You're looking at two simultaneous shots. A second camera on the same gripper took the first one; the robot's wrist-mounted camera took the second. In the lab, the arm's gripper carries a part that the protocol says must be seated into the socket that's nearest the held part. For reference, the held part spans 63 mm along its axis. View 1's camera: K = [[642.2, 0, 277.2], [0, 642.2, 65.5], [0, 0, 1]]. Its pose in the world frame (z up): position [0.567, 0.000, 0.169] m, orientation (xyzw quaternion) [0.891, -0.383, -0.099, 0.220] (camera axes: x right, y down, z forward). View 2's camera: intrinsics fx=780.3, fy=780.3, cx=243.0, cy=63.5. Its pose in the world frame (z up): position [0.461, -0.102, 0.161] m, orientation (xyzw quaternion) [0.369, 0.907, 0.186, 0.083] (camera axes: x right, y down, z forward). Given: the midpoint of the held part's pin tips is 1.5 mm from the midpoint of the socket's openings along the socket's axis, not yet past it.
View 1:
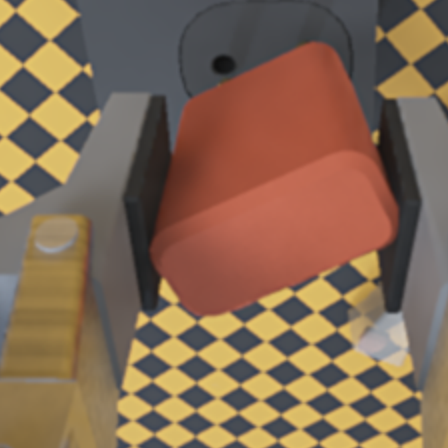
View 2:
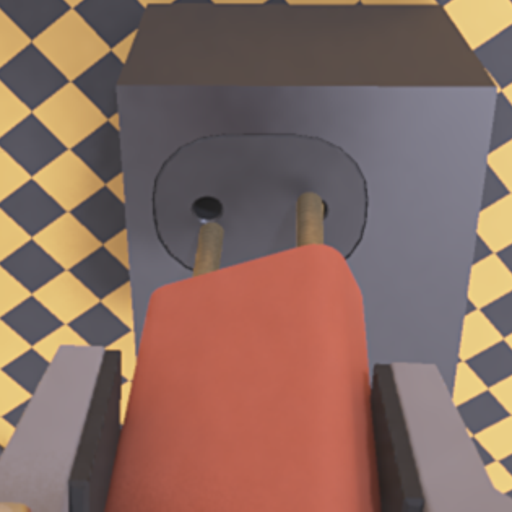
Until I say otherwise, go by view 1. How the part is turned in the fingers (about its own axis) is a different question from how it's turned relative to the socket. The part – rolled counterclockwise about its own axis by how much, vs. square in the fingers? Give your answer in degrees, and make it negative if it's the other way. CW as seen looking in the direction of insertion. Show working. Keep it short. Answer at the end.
Across its tip, its midline runs from (219, 89) to (313, 45)
Square in the fingers, that would run from (213, 67) to (318, 67)
So it's rolled about 27° counterclockwise
Final answer: 27
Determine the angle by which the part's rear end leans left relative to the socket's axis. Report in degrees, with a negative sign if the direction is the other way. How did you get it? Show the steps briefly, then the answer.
Tip at (265, 67)
50 mm back along its center line: (272, 189)
If it were straight, that would be at (258, 221)
The difference has a component of 13.0 px right
At about 6.63 px/mm, that's 13.0 / 6.63 = 2.0 mm
Its rear end leans asin(2.0 / 50) = 2° that way, so its tip points left
Final answer: -2
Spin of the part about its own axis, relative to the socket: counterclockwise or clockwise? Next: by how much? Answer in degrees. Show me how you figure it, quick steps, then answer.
Across its tip, its midline runs from (219, 89) to (313, 45)
Matched to the socket, that would run from (213, 70) to (318, 65)
So it's rolled about 24° counterclockwise
Final answer: 24° counterclockwise
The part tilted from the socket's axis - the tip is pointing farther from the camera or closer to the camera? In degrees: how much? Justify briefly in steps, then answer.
Tip at (265, 67)
50 mm back along its center line: (272, 189)
If it were straight, that would be at (258, 221)
The difference has a component of 31.1 px closer to the camera
At about 5.18 px/mm, that's 31.1 / 5.18 = 6.0 mm
Its rear end leans asin(6.0 / 50) = 7° that way, so its tip points farther from the camera
Final answer: 7° farther
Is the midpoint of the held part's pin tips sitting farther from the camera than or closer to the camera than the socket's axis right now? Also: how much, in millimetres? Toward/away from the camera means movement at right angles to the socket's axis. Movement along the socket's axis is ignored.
0.0 mm
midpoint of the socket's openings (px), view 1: (266, 64)
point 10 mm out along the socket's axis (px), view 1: (264, 86)
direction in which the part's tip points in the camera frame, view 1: [-0.04, -0.36, 0.93]
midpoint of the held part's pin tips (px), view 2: (259, 215)
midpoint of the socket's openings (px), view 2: (260, 210)
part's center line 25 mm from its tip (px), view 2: (252, 325)
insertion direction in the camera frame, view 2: [0.01, -0.40, 0.92]
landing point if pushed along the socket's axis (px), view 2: (259, 210)
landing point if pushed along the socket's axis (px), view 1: (266, 64)
